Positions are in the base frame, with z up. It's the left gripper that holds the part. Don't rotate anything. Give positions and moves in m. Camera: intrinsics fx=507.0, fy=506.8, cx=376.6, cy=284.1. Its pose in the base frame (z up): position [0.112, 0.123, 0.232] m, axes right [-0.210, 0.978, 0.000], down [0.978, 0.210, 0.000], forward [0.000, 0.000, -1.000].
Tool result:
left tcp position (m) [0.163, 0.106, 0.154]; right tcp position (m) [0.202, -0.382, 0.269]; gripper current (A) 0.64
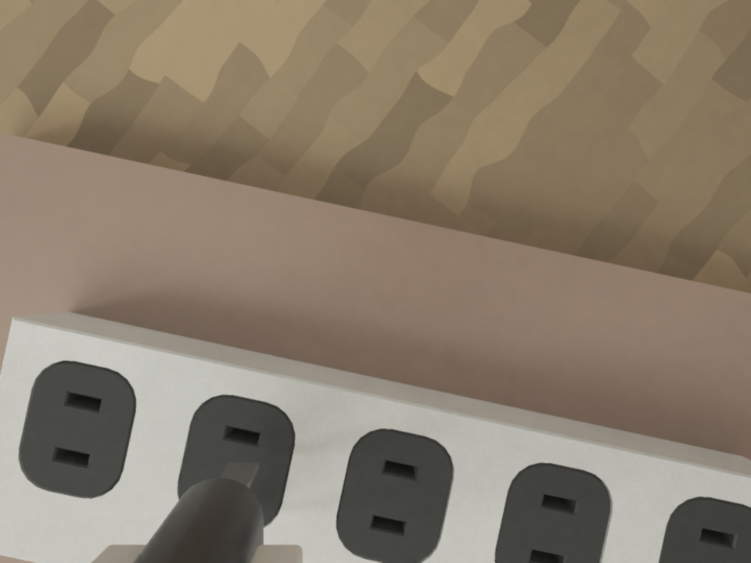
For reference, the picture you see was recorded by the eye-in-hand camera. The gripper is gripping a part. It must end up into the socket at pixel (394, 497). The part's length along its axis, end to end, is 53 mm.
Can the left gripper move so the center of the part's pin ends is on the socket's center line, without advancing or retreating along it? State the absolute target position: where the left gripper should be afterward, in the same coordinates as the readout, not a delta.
[0.159, 0.138, 0.154]
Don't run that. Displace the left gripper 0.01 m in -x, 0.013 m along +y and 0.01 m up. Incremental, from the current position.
[-0.010, 0.013, 0.010]
